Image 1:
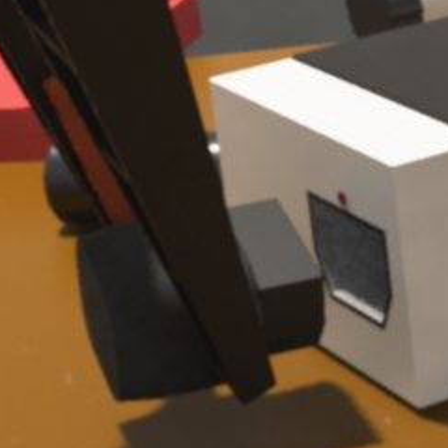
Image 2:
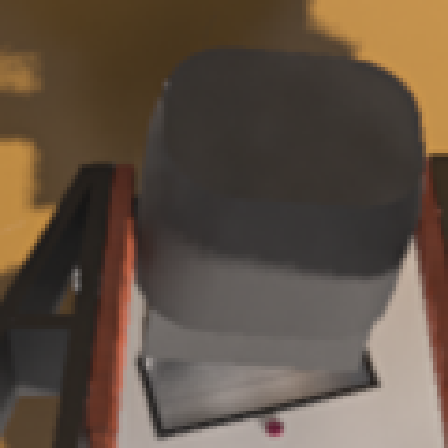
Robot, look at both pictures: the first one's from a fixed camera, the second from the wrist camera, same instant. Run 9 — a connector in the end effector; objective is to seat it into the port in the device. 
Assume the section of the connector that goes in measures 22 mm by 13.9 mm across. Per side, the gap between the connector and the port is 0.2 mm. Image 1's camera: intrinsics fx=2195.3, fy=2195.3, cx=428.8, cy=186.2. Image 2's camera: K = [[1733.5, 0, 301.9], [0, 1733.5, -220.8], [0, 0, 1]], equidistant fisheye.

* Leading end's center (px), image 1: [301, 276]
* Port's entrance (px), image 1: [350, 262]
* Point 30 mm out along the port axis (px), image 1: [161, 318]
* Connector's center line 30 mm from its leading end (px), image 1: [97, 319]
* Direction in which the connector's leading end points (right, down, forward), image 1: [0.94, -0.19, 0.30]
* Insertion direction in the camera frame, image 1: [0.86, -0.25, 0.44]
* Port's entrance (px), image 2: [250, 351]
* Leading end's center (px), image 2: [248, 311]
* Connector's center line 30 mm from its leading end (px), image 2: [295, 124]
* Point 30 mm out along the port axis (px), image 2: [241, 184]
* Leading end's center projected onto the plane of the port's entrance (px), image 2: [250, 352]
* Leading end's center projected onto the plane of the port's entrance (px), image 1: [350, 261]
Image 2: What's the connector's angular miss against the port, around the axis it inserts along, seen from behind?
14 degrees clockwise
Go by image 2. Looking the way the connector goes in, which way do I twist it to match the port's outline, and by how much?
Counterclockwise, 14°
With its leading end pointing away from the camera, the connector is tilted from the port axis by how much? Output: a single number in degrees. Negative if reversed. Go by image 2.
-1
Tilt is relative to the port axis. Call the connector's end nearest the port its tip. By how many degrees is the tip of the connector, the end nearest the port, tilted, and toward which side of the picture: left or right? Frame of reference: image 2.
10° to the left
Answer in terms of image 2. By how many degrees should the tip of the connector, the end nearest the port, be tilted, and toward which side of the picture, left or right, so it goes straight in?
10° to the right
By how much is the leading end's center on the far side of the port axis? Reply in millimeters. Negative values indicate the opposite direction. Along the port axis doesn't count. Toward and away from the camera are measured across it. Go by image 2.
0.0
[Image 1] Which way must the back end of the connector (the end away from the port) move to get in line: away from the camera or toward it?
Toward it
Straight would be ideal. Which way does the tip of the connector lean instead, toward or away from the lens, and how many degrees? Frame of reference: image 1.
Toward the lens, 9°
